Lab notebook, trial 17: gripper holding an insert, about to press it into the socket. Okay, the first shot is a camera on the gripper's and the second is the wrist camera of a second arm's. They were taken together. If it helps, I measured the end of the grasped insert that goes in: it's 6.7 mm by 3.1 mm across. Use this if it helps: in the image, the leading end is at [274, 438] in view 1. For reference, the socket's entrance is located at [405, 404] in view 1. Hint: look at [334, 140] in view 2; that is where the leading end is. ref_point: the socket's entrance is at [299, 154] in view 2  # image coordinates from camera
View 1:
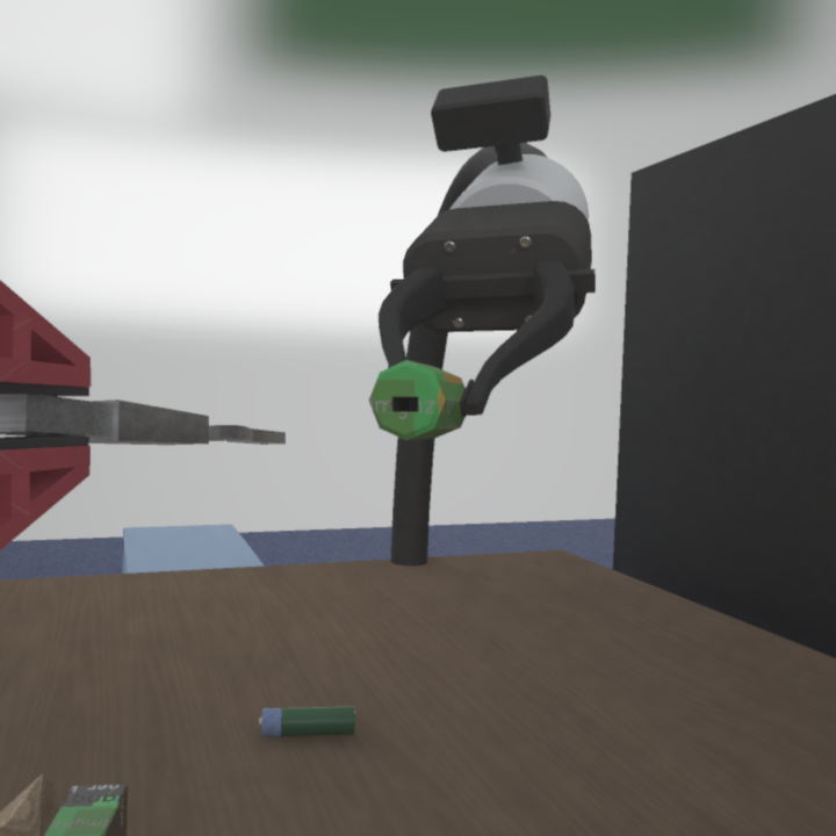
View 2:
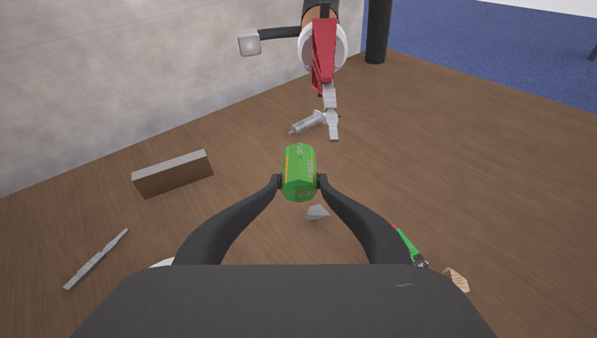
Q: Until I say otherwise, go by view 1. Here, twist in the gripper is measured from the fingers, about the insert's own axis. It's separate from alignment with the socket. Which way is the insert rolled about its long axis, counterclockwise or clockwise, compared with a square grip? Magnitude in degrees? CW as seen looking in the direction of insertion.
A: 2 degrees counterclockwise
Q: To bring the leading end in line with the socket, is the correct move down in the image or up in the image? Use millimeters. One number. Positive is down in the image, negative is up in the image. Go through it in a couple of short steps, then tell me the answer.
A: Leading end at [274, 438], socket at [405, 404]
Gap along the axis ≈ 26.7 mm
Pushed straight in, it lands at [315, 436]
Its miss has a component of 31.6 px down in the image
Scale that way ≈ 3.4 px/mm
Offset = 31.6 / 3.4 = 9.3 mm
Final answer: -9.3
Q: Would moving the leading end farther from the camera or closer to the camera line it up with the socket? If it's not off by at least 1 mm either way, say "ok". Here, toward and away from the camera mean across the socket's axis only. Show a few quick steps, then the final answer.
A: View 1: leading end at [274, 438], socket at [405, 404]
View 2: leading end at [334, 140], socket at [299, 154]
Let g be the gap along the axis, d the offset away from view 1's camera, and s the offset downward in view 1
s ≈ 9.3 mm
In view 1 it looks 34.1 mm out along the axis: 0.3 g + 0.95 d - 0.07 s = 34.1
In view 2 it looks 11.8 mm out along the axis: 0.68 g + 0.02 d - 0.74 s = 11.8
Solving: g = 26.6 mm, d = 28.2 mm
Final answer: closer
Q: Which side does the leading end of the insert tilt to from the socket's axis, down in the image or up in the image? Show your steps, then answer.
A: Leading end at [274, 438]
50 mm back along its center line: [161, 428]
If it were straight, that would be at [160, 444]
The difference has a component of 16.4 px up in the image
At about 4.93 px/mm, that's 16.4 / 4.93 = 3.3 mm
Its rear end leans asin(3.3 / 50) = 4° that way, so its leading end points down in the image
Final answer: down
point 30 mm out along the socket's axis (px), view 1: [369, 401]
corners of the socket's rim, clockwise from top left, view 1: [392, 397], [417, 397], [417, 411], [392, 411]
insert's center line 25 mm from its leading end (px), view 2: [332, 121]
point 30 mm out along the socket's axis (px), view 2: [299, 129]
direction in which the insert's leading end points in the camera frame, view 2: [0.00, 0.76, -0.65]
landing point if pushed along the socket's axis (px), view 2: [336, 163]
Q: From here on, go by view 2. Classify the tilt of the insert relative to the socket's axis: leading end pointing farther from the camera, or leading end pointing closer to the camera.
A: farther
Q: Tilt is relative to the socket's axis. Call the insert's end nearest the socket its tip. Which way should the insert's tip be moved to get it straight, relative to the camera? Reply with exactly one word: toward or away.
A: toward
